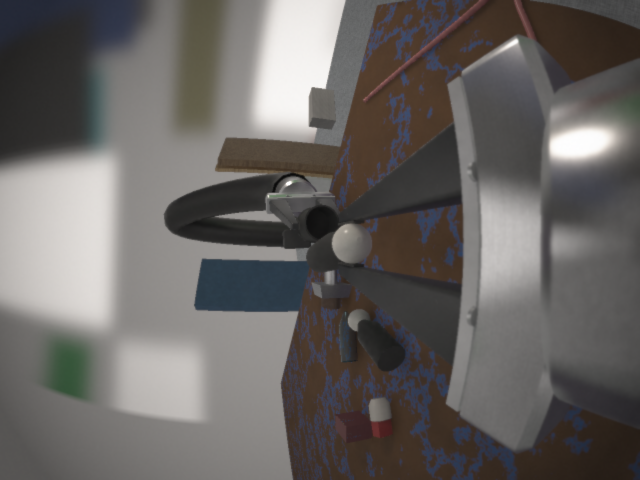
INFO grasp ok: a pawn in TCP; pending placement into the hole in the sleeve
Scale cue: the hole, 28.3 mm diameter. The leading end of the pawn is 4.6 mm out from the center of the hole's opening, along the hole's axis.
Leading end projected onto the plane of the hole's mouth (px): (319, 257)
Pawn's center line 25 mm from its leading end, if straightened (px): (330, 259)
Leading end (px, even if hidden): (321, 257)

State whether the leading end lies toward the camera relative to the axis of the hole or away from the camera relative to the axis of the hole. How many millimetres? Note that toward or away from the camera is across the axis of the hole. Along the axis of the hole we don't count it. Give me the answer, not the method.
3.6 mm toward

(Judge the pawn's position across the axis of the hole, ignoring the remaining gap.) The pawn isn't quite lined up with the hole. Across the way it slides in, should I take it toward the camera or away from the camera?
away
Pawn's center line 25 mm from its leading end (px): (329, 253)

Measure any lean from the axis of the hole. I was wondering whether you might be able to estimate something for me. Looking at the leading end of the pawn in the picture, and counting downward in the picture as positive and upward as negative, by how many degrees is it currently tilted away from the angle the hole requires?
+9°

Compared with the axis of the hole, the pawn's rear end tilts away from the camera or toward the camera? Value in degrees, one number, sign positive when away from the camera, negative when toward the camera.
-1
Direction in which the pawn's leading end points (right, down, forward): [-0.24, 0.17, 0.95]
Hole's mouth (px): (322, 222)
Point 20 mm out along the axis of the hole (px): (329, 220)
